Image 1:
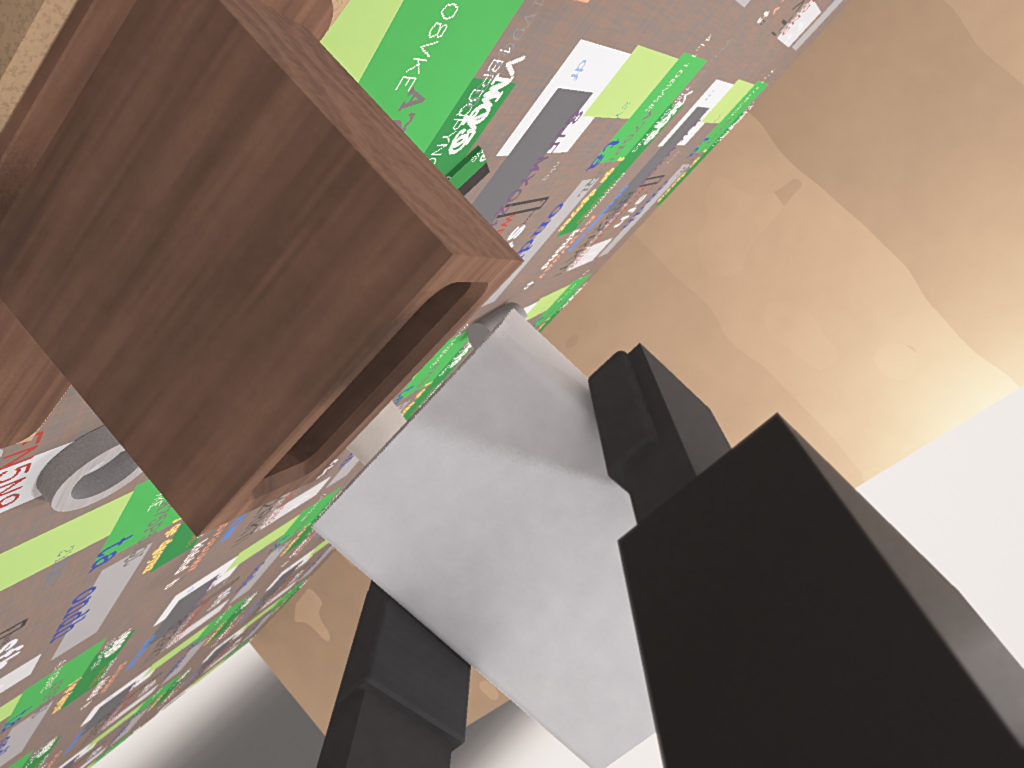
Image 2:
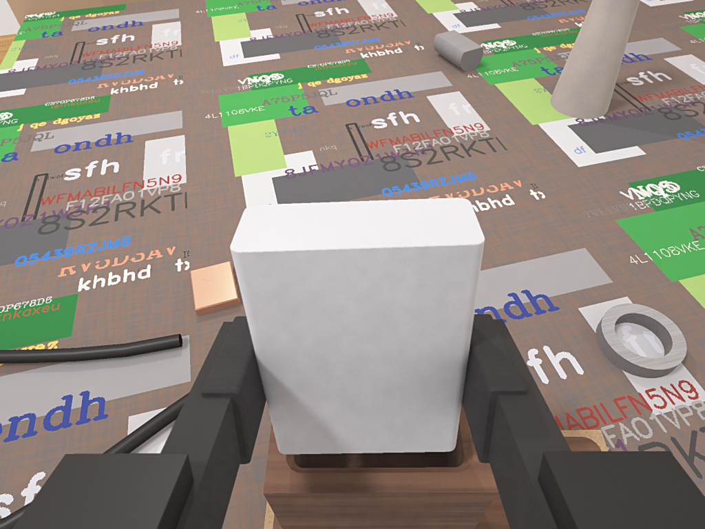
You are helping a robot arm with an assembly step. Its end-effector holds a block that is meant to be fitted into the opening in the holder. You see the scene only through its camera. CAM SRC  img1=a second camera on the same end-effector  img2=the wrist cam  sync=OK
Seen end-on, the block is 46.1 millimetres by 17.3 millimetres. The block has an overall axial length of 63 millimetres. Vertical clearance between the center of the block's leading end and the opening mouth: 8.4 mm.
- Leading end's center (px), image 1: (411,417)
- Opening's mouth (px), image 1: (369,392)
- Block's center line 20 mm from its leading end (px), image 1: (502,499)
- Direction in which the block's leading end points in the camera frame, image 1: [-0.73, -0.68, -0.09]
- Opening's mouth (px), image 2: (378,431)
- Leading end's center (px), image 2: (365,424)
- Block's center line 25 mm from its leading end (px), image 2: (362,360)
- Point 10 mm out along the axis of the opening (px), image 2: (378,416)
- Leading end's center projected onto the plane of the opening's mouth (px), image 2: (366,436)
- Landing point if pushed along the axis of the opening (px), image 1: (377,379)
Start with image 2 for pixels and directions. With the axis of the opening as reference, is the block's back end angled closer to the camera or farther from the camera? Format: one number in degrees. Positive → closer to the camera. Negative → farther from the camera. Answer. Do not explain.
-12
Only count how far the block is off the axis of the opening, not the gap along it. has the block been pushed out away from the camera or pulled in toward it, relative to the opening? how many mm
pulled in toward the camera, 1.5 mm
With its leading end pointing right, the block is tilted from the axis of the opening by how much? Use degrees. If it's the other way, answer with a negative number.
2
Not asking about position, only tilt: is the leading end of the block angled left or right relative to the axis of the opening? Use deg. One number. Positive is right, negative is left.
2
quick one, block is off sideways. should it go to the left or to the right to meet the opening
to the right
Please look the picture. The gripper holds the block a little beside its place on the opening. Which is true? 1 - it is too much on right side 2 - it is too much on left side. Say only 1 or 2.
2
